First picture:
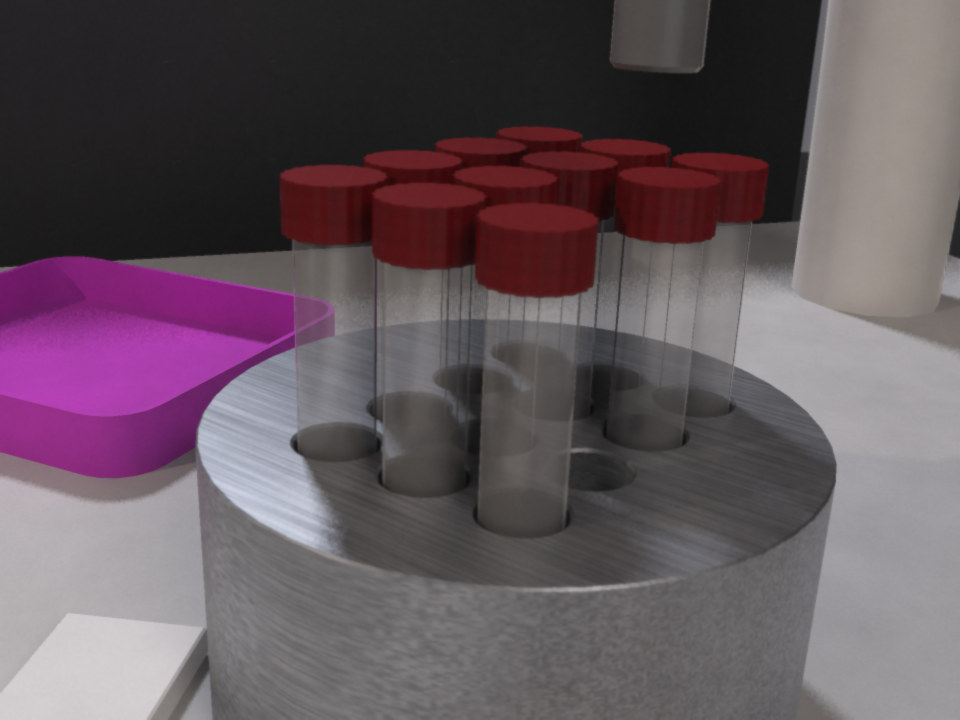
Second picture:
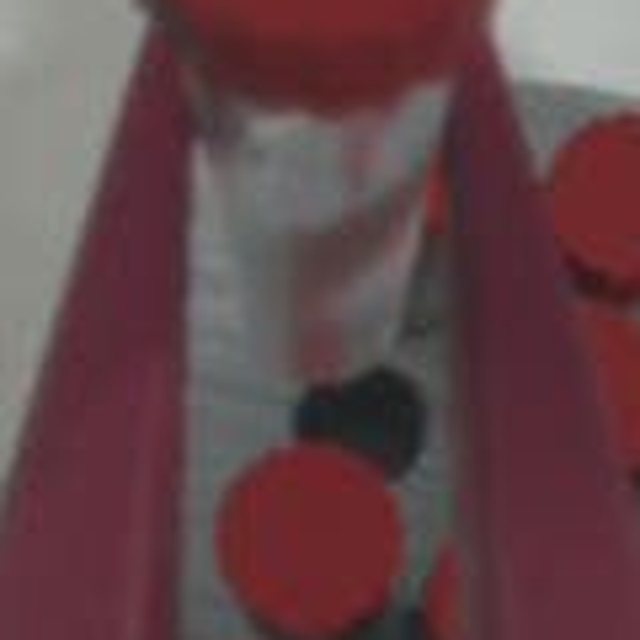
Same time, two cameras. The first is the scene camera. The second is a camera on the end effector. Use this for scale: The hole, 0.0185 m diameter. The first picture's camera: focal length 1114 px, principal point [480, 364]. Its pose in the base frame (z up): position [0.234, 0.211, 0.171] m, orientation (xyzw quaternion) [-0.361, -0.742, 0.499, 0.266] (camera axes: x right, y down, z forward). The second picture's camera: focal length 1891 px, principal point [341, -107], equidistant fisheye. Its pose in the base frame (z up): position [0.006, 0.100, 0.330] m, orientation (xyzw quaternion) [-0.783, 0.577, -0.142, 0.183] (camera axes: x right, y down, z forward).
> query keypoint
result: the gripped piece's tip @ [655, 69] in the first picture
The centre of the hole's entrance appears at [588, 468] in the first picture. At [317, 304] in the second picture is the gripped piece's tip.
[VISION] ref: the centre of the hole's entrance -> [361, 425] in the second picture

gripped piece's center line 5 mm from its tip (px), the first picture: [658, 40]
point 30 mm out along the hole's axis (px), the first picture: [598, 330]
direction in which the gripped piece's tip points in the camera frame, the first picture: [-0.05, 0.94, 0.33]
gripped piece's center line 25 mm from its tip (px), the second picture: [317, 242]
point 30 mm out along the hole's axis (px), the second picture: [367, 381]
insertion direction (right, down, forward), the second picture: [-0.01, 0.45, 0.89]
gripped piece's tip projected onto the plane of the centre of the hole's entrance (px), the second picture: [317, 444]
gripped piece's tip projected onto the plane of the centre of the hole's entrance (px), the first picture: [620, 468]
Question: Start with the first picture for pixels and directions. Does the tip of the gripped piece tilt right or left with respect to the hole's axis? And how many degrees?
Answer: 0.4 deg left
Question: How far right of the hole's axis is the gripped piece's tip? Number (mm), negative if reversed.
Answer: +6.5
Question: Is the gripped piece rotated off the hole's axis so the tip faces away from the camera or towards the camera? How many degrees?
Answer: 2.0 deg towards
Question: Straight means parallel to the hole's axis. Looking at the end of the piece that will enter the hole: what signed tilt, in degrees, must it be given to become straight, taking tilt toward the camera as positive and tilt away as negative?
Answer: -2.0°
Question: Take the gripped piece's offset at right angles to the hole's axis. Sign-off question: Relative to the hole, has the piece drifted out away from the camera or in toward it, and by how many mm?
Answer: Out away from the camera, 1.5 mm
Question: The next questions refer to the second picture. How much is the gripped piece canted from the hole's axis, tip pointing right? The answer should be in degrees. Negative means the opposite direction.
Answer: -0.1
